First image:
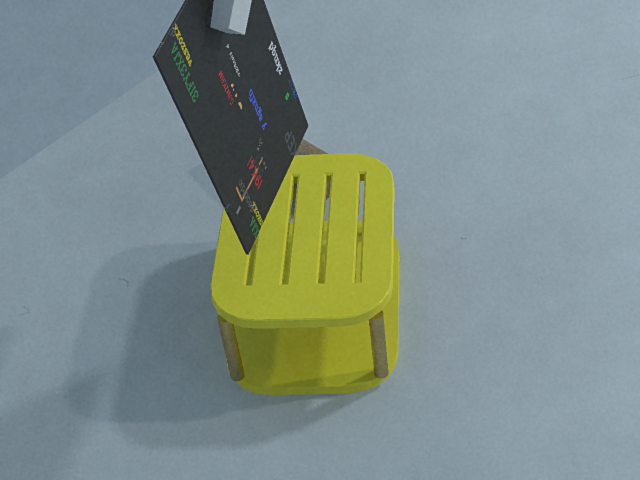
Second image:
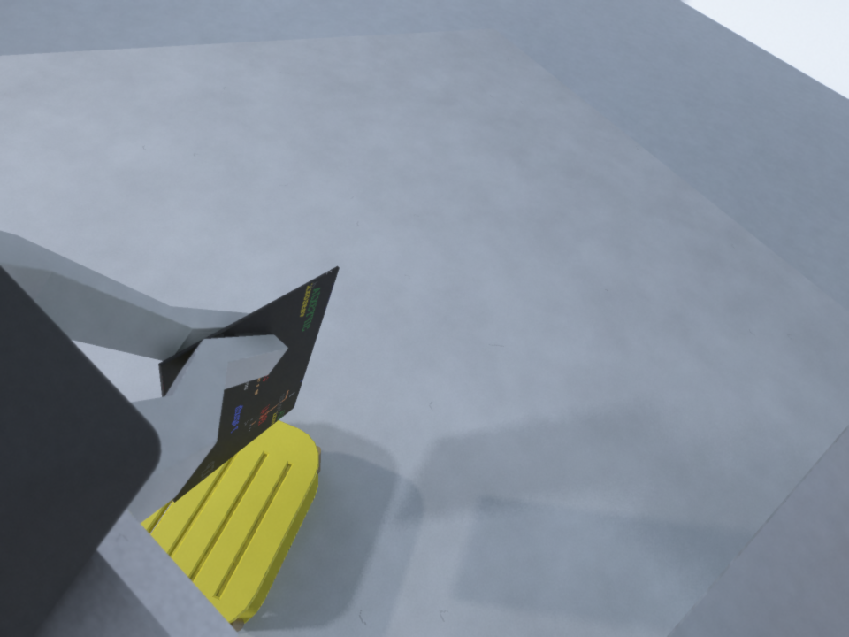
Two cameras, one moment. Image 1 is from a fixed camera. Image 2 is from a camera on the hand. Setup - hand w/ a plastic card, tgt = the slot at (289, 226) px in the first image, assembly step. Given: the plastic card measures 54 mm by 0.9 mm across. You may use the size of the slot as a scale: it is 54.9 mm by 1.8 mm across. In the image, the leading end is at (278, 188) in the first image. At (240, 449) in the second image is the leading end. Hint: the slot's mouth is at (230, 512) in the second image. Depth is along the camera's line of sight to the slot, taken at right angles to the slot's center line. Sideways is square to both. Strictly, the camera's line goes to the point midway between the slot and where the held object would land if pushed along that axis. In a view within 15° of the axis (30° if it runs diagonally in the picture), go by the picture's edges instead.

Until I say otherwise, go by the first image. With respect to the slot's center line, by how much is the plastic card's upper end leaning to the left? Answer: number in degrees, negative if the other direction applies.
9
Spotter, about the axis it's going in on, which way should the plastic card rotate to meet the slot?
Counterclockwise
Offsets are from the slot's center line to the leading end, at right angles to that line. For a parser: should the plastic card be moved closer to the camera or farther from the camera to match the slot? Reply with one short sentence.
It should be moved farther from the camera.
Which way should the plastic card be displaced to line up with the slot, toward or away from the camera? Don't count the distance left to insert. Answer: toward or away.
away
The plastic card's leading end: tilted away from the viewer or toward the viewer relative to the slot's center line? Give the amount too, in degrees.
away, 7°
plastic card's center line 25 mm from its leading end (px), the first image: (257, 136)
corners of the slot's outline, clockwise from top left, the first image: (292, 176), (297, 176), (286, 281), (281, 281)
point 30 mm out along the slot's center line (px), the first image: (279, 161)
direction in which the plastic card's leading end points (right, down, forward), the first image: [0.23, 0.60, 0.77]
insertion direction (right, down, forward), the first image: [0.10, 0.72, 0.69]
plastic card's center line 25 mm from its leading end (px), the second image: (245, 419)
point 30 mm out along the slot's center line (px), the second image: (218, 494)
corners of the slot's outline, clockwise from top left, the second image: (263, 453), (266, 455), (191, 583), (187, 581)
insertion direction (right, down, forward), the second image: [-0.20, 0.57, 0.79]
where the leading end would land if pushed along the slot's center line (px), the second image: (250, 474)
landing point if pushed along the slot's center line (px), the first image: (290, 260)
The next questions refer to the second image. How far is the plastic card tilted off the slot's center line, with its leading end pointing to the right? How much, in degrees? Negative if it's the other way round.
-11
